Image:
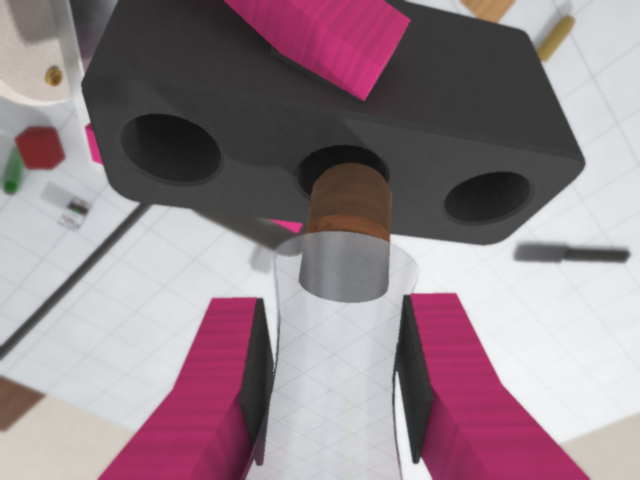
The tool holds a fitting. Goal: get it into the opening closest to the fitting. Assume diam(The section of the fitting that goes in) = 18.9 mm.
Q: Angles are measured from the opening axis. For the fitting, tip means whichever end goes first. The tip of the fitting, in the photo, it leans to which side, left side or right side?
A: right

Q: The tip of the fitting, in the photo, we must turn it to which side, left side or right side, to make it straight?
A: left

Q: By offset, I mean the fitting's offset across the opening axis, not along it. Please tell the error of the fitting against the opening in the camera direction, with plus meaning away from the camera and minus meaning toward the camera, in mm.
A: +1.3 mm

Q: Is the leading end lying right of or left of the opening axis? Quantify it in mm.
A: right, 2.6 mm

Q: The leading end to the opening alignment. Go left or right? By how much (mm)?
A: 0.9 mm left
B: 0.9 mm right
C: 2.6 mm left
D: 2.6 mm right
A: C
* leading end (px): (352, 185)
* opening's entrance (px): (341, 179)
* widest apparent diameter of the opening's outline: 89 px
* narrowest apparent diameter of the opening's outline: 58 px
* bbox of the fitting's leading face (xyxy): [319, 163, 385, 205]
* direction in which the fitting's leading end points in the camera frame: [0.11, -0.85, 0.52]
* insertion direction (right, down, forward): [-0.01, -0.85, 0.53]
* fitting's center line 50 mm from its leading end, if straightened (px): (365, 401)
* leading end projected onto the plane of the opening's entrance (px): (352, 182)
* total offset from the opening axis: 2.9 mm
